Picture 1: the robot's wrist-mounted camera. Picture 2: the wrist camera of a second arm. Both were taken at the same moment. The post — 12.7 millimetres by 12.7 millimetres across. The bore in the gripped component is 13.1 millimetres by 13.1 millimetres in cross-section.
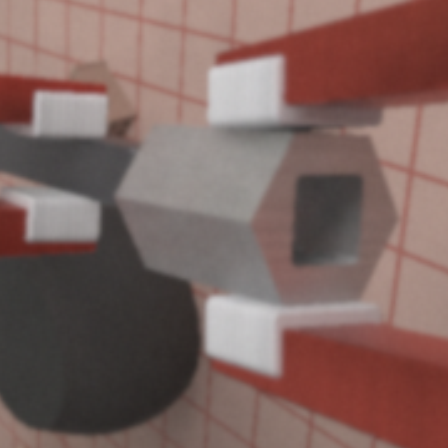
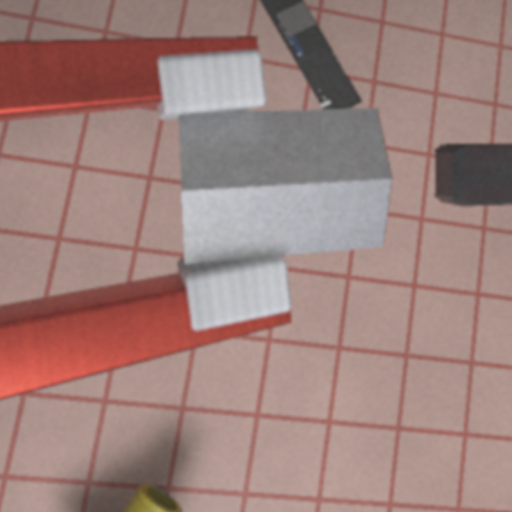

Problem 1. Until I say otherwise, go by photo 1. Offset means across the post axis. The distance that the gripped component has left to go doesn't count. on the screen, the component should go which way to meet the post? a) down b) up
b

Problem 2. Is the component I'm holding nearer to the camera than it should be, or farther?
It's nearer than it should be.

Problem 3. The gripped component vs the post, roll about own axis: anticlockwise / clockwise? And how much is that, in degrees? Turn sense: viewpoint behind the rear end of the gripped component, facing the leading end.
0°
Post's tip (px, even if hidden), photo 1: (160, 181)
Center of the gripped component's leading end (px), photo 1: (182, 195)
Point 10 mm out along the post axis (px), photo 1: (190, 188)
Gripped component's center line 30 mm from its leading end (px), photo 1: (306, 216)
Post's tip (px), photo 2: (443, 174)
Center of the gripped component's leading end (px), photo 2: (370, 175)
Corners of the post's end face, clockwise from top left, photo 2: (433, 148), (453, 148), (453, 201), (433, 197)
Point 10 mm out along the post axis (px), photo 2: (397, 174)
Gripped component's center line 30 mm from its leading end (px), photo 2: (206, 185)
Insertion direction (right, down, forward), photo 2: [0.95, 0.00, 0.31]
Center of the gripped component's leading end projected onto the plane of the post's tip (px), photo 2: (458, 174)
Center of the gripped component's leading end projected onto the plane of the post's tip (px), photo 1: (128, 181)
